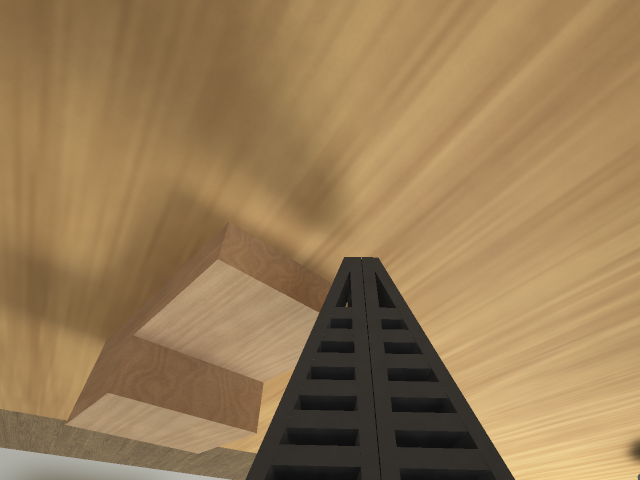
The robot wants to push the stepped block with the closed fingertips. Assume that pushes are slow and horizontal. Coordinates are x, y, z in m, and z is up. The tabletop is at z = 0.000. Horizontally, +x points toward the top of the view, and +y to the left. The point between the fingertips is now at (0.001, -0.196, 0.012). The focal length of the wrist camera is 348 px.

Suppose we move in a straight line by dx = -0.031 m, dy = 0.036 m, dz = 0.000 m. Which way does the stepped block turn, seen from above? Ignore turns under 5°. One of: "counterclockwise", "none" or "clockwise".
none

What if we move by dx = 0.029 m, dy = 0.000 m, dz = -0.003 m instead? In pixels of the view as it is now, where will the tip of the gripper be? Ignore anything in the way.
(367, 191)

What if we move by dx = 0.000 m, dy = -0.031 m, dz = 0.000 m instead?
(463, 274)
